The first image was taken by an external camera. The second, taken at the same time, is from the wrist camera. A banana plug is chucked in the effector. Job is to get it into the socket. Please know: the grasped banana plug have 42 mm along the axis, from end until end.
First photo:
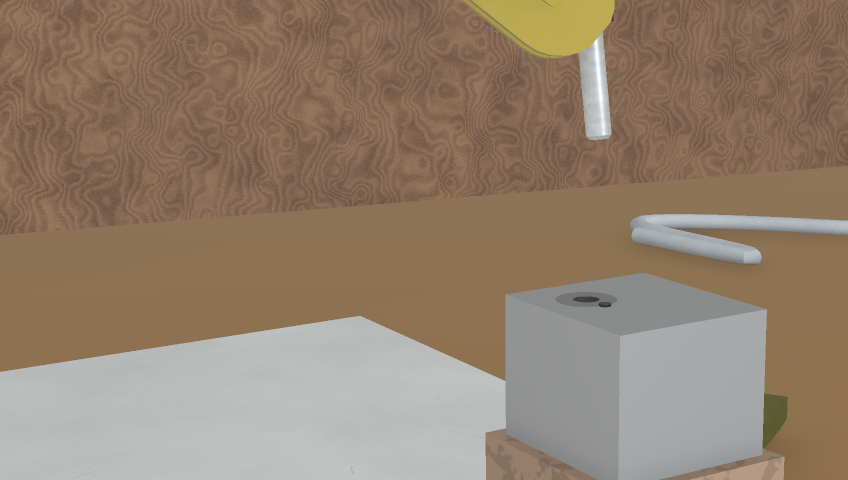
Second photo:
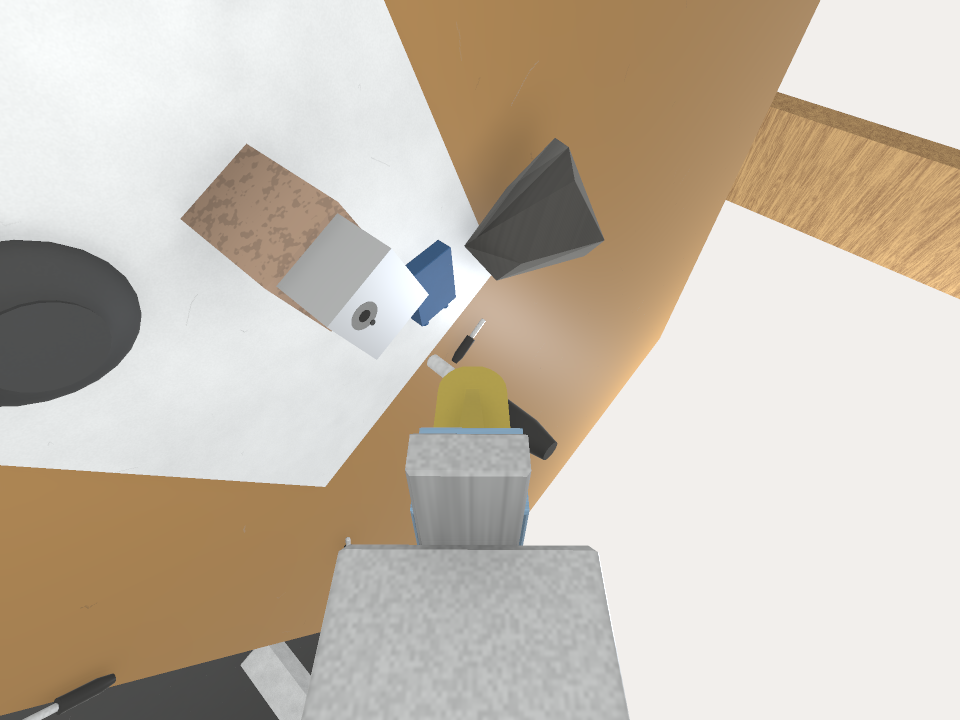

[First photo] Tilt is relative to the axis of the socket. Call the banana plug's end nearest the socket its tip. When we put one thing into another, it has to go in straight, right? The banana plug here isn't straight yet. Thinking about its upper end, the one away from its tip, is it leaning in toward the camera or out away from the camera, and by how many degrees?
Out away from the camera, 6.1 degrees.

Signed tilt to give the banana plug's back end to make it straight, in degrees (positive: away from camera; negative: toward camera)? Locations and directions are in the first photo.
-6.1°

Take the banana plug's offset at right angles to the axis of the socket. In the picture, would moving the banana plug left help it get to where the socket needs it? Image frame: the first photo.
Yes

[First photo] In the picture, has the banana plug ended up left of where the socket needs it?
No

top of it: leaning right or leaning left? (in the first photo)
left

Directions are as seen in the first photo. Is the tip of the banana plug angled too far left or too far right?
Too far right
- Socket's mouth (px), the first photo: (586, 299)
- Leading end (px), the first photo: (599, 139)
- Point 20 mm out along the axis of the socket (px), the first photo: (587, 175)
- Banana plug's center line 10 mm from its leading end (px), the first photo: (593, 75)
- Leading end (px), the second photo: (431, 359)
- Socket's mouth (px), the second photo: (364, 315)
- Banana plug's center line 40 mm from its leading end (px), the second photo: (542, 445)
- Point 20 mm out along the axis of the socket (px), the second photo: (411, 351)
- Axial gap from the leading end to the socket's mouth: 25.8 mm
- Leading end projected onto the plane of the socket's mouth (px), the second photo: (369, 313)
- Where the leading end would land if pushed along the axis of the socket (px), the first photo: (597, 299)
